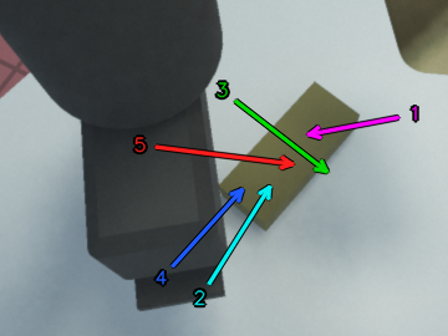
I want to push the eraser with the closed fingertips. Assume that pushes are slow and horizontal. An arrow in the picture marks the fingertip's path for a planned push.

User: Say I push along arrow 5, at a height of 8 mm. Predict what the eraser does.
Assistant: It slides, and turns counterclockwise by about 50° (seen from above).
